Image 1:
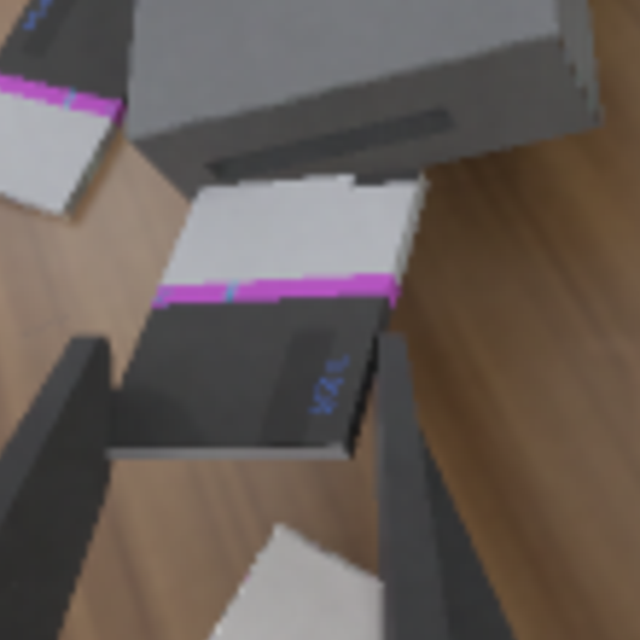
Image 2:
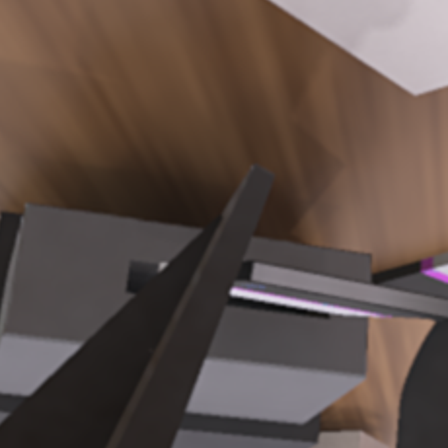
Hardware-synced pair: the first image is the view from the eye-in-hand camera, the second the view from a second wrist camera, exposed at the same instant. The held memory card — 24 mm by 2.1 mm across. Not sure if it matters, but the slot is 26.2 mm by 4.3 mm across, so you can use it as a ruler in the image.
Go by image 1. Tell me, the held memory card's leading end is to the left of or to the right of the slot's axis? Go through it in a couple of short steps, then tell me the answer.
Leading end at [311, 184], slot at [329, 146]
Gap along the axis ≈ 4.8 mm
Pushed straight in, it lands at [311, 144]
Its miss has a component of 17.8 px to the left
Scale that way ≈ 9.91 px/mm
Offset = 17.8 / 9.91 = 1.8 mm
=> Left
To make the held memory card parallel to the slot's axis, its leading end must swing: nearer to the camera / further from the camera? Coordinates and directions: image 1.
Nearer
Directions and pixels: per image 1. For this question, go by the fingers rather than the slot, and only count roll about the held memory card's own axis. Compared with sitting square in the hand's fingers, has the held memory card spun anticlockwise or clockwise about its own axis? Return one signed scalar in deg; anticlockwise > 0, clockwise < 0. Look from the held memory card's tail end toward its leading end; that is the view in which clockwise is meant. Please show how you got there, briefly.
Across its leading end, its midline runs from [204, 193] to [424, 175]
Square in the fingers, that would run from [195, 164] to [430, 205]
So it's rolled about 20° anticlockwise
=> +20
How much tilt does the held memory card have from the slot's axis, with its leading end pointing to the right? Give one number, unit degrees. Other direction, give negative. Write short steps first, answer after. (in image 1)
Leading end at [311, 184]
30 mm back along its center line: [225, 433]
If it were straight, that would be at [309, 474]
The difference has a component of 82.8 px to the left
At about 11.51 px/mm, that's 82.8 / 11.51 = 7.2 mm
Its tail end leans asin(7.2 / 30) = 14° that way, so its leading end points to the right
=> +14
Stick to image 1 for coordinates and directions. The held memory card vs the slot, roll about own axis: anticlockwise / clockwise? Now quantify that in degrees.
Clockwise, 1 degree
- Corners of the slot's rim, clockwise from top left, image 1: [203, 163], [444, 106], [458, 128], [222, 183]
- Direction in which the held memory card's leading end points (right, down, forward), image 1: [0.23, -0.71, 0.67]
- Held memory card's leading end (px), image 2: [251, 289]
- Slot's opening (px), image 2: [232, 290]
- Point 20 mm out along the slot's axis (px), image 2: [272, 239]
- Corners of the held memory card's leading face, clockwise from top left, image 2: [159, 263], [341, 297], [338, 313], [156, 280]
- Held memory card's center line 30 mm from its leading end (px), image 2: [353, 291]
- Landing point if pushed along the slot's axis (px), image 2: [242, 300]
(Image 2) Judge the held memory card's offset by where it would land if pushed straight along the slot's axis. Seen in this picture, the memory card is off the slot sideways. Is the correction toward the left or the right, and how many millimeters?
Toward the left, 1.5 mm
